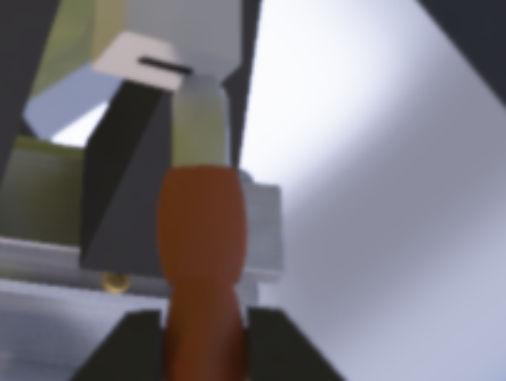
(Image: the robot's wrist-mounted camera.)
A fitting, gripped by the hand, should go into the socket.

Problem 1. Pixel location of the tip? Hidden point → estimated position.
[199, 76]

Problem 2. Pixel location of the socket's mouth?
[165, 65]

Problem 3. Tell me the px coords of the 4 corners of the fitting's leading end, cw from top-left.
[183, 74], [214, 74], [214, 77], [184, 78]

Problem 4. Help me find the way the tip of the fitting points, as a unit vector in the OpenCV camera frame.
[-0.01, -0.84, 0.54]

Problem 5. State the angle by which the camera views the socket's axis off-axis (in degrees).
61 degrees

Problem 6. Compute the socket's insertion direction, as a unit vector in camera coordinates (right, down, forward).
[0.03, -0.85, 0.53]

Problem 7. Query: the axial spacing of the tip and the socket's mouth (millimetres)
0.2 mm

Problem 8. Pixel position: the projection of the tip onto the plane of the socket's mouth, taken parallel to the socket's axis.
[199, 74]

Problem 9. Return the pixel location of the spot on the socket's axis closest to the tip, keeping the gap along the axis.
[165, 67]

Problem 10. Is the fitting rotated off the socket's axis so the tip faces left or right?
Left

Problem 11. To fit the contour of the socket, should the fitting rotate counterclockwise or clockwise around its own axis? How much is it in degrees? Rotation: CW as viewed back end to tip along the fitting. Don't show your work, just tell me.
Clockwise, 27 degrees

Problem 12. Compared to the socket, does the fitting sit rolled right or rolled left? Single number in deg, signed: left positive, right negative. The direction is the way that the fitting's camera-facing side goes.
27

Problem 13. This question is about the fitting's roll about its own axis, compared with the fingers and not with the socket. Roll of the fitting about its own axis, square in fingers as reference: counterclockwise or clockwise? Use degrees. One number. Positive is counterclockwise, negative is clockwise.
0

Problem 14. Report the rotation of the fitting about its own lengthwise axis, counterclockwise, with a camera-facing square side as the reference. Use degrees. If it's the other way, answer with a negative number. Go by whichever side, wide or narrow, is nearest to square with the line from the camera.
0
